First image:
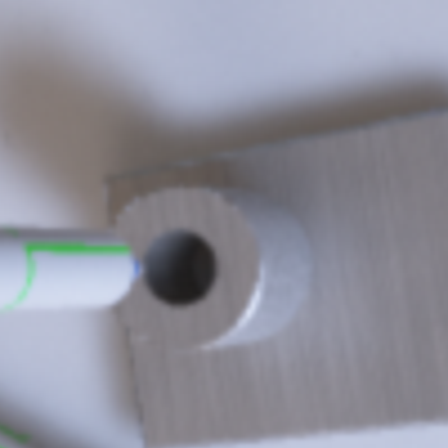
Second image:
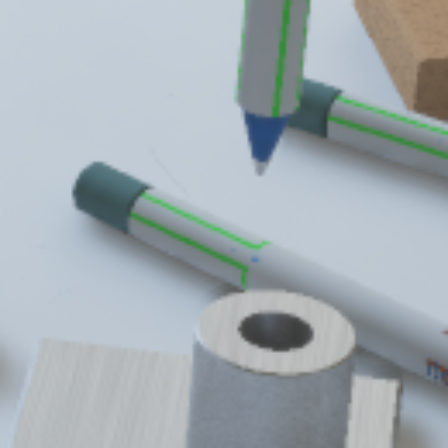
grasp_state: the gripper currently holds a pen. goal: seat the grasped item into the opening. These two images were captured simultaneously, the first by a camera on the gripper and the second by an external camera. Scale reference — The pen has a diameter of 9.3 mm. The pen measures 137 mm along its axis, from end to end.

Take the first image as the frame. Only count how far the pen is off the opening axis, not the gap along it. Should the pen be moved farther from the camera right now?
Yes
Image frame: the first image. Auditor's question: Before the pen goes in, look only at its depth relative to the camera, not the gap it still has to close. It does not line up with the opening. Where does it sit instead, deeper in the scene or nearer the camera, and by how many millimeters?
Nearer the camera, 4.5 mm
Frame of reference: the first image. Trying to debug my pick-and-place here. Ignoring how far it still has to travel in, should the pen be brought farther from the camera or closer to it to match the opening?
Farther
